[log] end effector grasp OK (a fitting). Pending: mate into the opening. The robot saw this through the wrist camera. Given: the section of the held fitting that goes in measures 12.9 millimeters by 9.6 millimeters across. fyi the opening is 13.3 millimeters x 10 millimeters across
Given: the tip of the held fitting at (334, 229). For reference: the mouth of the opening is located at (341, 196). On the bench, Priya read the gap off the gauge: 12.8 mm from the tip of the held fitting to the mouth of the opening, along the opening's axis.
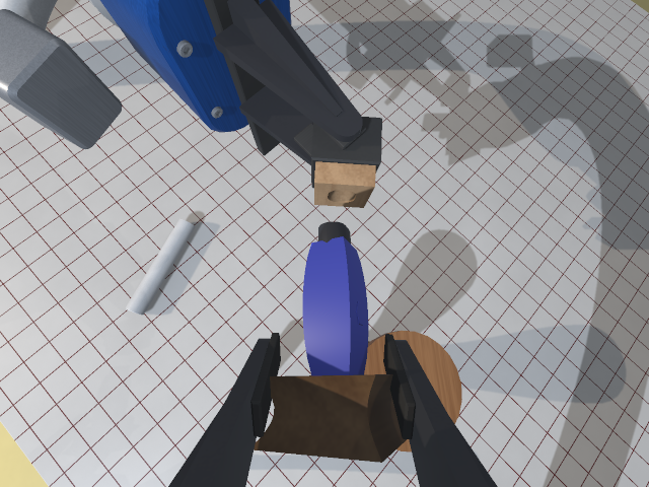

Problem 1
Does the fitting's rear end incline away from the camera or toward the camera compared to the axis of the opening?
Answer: toward
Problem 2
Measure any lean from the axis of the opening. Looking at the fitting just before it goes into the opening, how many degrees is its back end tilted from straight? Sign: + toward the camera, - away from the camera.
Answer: +12°
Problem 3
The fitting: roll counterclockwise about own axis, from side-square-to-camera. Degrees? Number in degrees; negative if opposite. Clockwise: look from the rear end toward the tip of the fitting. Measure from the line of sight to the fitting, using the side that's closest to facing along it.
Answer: 23
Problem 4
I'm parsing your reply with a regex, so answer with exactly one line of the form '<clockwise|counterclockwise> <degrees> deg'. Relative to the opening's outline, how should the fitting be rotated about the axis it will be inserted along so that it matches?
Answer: clockwise 27 deg
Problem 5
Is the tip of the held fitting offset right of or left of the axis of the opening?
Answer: left
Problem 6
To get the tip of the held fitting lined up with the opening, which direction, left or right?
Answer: right
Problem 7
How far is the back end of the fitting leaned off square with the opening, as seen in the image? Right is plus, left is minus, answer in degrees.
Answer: 4°
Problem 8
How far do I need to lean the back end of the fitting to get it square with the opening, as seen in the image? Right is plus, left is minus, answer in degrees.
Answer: -4°
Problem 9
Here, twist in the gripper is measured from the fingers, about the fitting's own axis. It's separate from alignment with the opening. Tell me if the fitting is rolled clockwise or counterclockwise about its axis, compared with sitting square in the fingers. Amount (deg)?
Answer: 24° counterclockwise
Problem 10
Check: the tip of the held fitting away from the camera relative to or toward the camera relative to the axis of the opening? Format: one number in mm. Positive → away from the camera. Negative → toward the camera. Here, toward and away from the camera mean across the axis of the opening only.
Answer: -2.8
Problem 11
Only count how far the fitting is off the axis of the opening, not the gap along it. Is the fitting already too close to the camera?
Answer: Yes
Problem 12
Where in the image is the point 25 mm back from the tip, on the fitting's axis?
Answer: (336, 302)
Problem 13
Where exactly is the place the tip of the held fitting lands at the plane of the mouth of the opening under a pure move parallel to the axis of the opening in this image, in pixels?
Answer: (336, 193)
